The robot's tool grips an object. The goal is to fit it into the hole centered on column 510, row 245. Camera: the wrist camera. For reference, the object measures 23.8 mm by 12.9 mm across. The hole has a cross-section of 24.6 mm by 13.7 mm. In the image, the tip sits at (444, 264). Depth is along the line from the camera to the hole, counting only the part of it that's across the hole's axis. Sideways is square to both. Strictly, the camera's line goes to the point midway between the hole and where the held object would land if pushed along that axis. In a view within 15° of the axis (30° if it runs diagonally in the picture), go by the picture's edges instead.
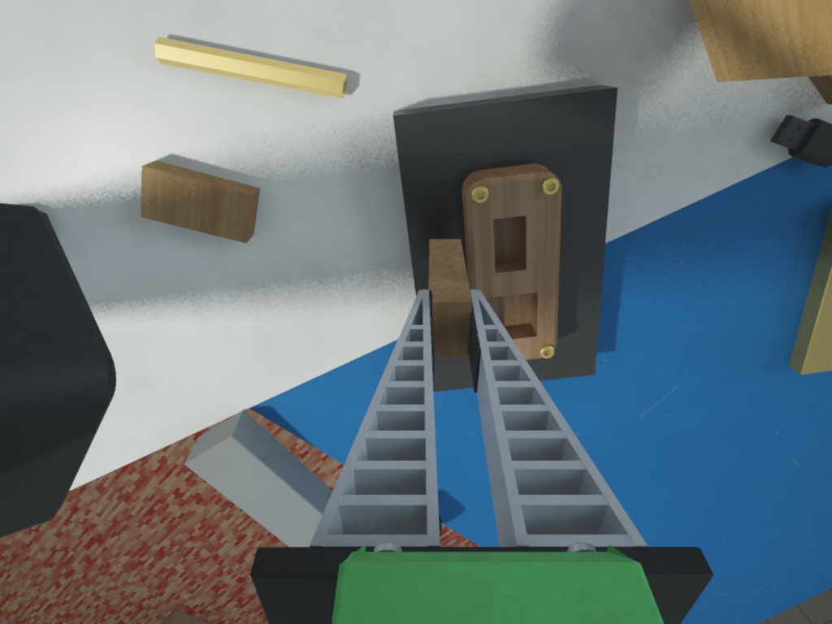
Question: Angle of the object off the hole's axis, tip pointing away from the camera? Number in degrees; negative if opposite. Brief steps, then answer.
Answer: Tip at (444, 264)
30 mm back along its center line: (448, 302)
If it were straight, that would be at (450, 295)
The difference has a component of 6.2 px away from the camera
At about 2.38 px/mm, that's 6.2 / 2.38 = 2.6 mm
Its back end leans asin(2.6 / 30) = 5° that way, so its tip points toward the camera
Answer: -5
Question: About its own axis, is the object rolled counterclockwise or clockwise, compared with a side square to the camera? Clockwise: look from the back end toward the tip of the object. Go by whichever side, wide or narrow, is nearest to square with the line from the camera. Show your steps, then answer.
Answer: Across its tip, its midline runs from (429, 264) to (459, 264)
Square to the camera, that would run from (429, 266) to (459, 262)
So it's rolled about 7° clockwise
Answer: clockwise
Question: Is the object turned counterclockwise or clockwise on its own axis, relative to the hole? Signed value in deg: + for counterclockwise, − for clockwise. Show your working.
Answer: Across its tip, its midline runs from (429, 264) to (459, 264)
Matched to the hole, that would run from (429, 265) to (459, 262)
So it's rolled about 6° clockwise
Answer: -6
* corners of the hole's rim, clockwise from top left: (493, 219), (526, 215), (526, 269), (495, 273)
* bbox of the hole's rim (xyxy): [493, 215, 526, 273]
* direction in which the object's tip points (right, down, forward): [0.00, -0.56, 0.83]
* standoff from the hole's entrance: 2.7 mm
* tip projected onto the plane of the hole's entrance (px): (443, 262)
